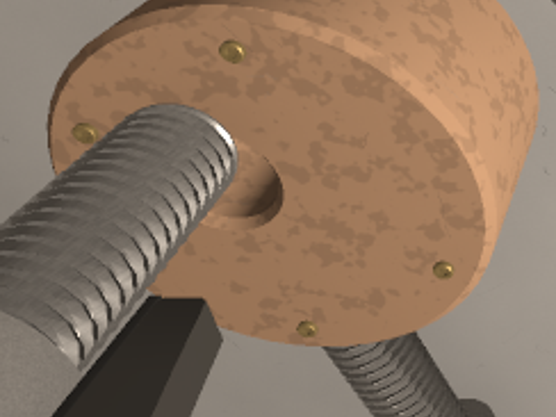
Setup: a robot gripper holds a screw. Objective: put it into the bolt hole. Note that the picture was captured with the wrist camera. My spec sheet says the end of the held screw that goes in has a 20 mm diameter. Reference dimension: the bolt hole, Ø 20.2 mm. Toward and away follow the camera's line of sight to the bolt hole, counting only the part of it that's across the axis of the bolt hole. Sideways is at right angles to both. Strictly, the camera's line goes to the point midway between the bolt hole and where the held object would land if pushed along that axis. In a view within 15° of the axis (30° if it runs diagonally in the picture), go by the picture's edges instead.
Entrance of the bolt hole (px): (217, 182)
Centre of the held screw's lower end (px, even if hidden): (180, 150)
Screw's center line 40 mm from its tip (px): (33, 303)
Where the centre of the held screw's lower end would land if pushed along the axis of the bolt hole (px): (192, 137)
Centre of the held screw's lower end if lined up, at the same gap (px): (206, 195)
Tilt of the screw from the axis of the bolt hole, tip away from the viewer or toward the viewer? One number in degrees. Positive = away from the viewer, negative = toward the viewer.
9
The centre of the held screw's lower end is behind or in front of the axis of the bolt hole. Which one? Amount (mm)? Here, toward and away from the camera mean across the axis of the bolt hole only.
In front, 6 mm
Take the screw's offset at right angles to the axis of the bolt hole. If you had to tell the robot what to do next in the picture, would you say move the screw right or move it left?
I'd say move it right.
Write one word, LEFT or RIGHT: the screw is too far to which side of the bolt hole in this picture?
LEFT
